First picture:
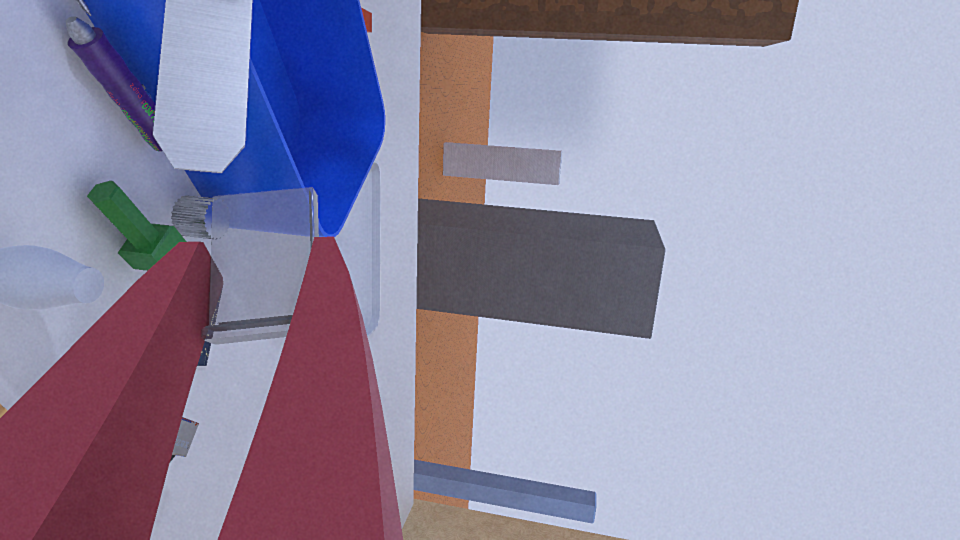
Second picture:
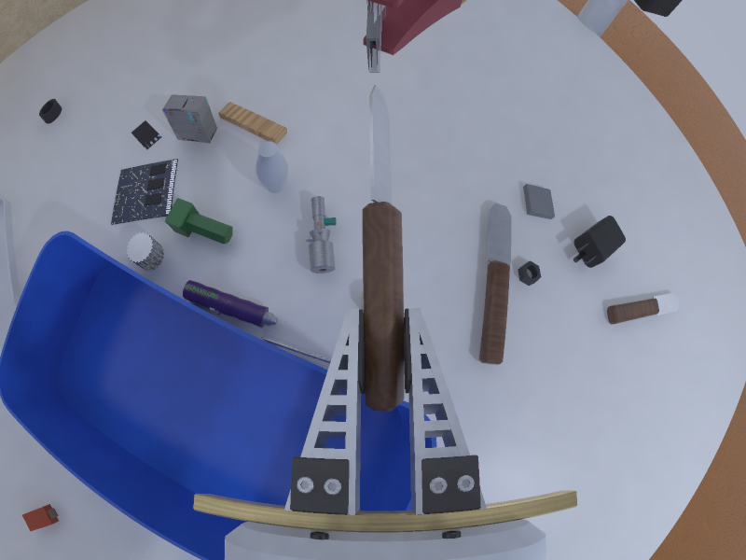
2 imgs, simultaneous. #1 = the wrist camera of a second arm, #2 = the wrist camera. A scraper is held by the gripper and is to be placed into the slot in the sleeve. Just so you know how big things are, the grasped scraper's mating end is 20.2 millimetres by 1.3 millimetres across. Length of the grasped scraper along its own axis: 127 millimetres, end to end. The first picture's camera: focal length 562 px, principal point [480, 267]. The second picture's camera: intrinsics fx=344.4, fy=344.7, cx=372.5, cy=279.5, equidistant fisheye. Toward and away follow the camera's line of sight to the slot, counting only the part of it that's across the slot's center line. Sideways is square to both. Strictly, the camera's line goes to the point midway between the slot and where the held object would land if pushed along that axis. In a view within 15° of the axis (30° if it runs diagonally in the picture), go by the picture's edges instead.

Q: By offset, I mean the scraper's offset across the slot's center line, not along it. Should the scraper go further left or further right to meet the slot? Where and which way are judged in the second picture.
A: left
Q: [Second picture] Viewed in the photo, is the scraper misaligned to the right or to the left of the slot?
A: Right
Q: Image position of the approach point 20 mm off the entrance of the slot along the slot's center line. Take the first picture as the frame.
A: [265, 123]
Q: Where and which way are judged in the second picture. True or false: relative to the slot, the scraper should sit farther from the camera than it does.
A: False
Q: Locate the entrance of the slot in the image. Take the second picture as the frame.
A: [373, 57]
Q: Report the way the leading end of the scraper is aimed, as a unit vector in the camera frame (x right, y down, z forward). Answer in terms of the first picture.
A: [0.06, 0.97, -0.25]
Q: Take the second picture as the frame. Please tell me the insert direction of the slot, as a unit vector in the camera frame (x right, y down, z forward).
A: [0.03, -1.00, -0.01]
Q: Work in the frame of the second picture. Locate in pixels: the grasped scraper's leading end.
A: [379, 91]
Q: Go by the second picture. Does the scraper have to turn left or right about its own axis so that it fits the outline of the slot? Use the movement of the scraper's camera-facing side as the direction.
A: Right
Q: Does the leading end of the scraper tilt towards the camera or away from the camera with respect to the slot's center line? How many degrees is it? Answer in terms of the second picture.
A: 3 degrees away
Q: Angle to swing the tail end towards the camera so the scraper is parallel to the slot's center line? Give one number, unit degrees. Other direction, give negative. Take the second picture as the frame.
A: -3
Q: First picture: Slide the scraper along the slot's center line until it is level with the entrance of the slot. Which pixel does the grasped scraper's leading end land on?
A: [197, 197]
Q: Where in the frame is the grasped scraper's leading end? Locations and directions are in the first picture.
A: [198, 170]
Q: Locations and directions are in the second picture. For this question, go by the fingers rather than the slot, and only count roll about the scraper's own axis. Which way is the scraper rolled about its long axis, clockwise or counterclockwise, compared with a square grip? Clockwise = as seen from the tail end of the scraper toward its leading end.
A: Counterclockwise
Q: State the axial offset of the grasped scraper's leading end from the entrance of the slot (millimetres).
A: 7
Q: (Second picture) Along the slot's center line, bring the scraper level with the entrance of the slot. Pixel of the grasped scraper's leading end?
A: [379, 77]
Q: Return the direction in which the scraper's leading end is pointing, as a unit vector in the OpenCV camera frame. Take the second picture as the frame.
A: [-0.01, -1.00, 0.04]
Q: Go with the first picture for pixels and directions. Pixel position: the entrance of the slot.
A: [266, 195]
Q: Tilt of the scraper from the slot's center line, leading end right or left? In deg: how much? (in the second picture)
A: 3 degrees left
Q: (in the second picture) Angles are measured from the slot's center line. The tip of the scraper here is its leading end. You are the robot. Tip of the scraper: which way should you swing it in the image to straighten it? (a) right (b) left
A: a
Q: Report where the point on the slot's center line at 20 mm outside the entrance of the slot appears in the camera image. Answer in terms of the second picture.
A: [371, 99]
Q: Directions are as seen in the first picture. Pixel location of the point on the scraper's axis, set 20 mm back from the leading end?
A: [203, 97]
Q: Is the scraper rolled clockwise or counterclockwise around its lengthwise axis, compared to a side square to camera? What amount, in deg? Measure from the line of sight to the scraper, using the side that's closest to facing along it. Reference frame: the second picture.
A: 20 degrees counterclockwise
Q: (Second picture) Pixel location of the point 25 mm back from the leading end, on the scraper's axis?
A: [380, 142]
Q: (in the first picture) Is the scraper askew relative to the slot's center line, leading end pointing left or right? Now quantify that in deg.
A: 2 degrees left
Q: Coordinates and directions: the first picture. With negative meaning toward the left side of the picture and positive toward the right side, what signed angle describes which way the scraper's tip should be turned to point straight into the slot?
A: +2°
